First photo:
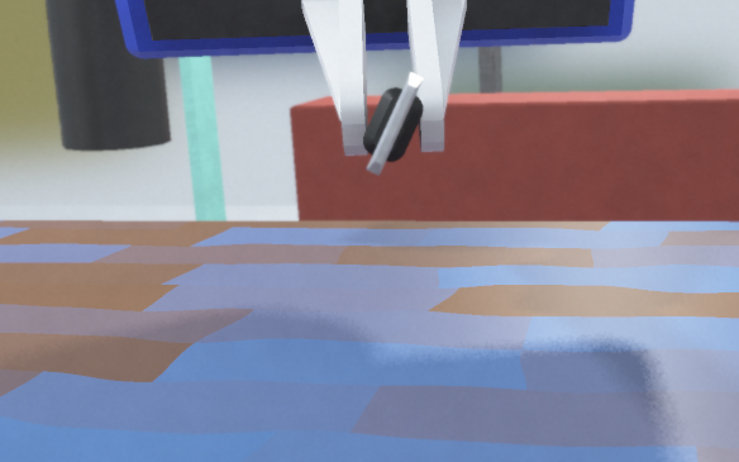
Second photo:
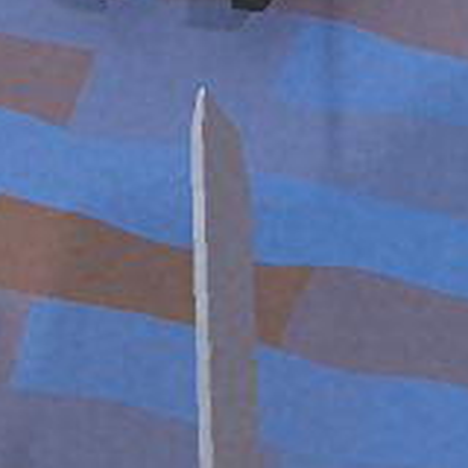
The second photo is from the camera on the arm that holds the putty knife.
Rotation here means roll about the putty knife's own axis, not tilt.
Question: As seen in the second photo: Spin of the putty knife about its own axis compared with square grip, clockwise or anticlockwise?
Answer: Anticlockwise
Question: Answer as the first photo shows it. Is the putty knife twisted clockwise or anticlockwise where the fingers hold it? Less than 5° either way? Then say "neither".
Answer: Clockwise
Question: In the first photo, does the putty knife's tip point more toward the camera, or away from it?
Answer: Toward
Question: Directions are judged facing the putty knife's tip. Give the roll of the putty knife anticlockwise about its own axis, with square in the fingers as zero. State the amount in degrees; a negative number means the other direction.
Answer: -28
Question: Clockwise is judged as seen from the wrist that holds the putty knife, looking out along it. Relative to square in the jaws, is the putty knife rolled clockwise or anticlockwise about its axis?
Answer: Anticlockwise
